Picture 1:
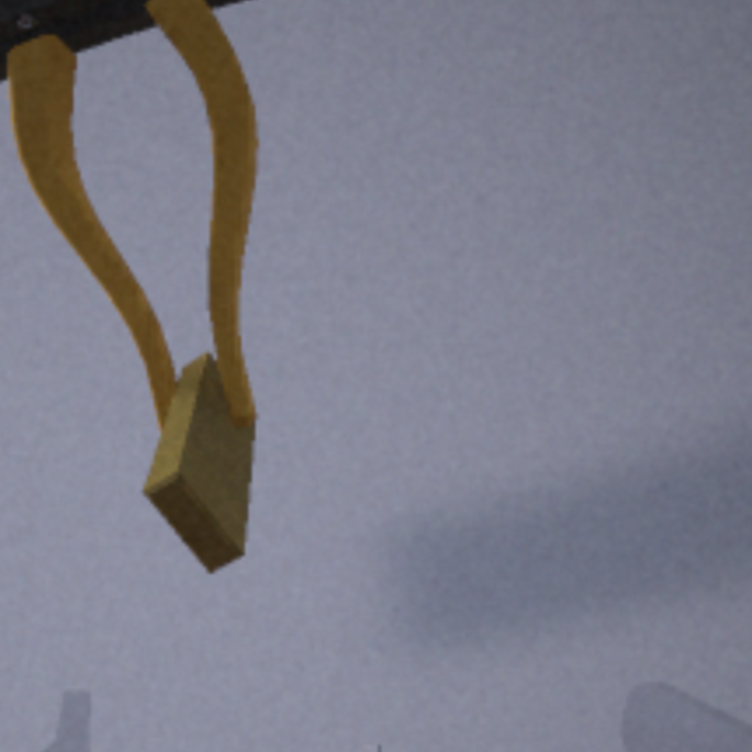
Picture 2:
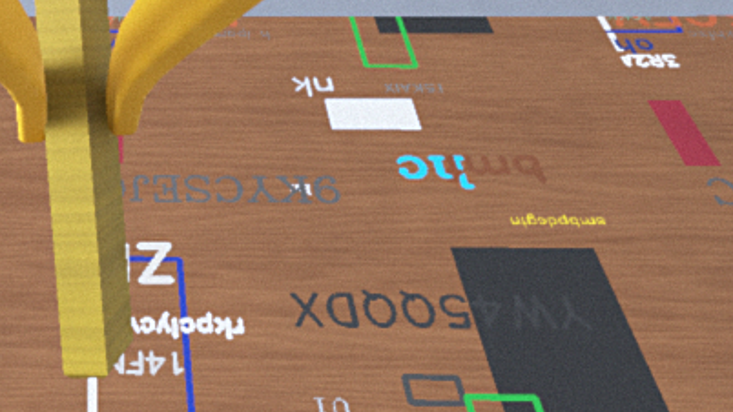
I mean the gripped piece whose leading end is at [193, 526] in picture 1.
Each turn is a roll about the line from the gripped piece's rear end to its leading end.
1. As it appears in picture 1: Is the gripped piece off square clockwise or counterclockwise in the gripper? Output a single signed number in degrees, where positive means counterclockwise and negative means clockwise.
20
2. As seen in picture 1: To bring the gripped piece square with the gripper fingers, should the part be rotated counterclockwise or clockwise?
clockwise
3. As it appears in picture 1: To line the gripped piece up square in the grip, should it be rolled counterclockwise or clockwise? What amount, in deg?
20° clockwise
